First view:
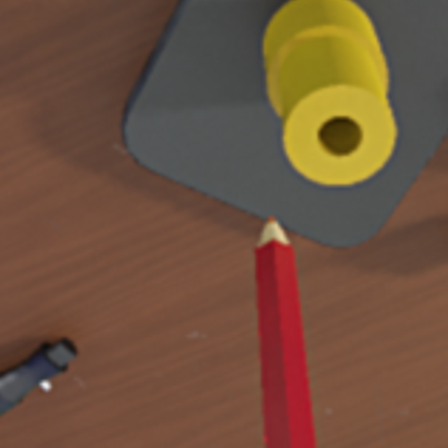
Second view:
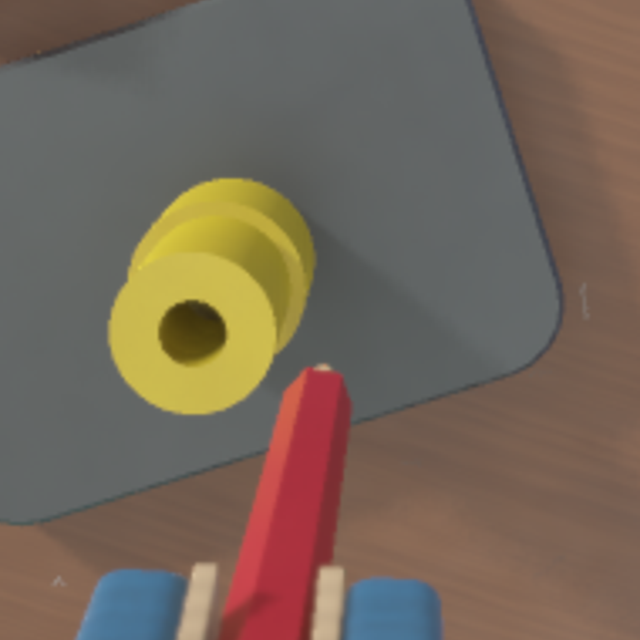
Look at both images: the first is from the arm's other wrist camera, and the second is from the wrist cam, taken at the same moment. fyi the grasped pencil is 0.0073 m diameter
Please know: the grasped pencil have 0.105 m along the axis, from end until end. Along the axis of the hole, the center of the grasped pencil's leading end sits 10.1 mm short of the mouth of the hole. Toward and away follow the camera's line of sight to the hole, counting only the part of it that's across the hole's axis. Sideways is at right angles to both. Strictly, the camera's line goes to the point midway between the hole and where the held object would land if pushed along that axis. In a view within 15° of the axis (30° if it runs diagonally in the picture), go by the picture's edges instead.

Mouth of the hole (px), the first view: (340, 136)
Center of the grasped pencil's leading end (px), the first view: (270, 218)
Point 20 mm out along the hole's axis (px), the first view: (353, 193)
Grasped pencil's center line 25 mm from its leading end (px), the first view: (278, 305)
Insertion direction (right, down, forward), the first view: [-0.15, -0.53, 0.84]
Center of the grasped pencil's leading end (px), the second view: (325, 367)
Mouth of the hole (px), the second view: (192, 333)
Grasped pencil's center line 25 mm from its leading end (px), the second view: (310, 438)
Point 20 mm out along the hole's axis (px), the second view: (166, 382)
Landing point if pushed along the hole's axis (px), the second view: (330, 343)
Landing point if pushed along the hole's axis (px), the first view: (268, 188)
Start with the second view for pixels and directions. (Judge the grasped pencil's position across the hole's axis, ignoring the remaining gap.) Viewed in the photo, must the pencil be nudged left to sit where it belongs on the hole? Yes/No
Yes
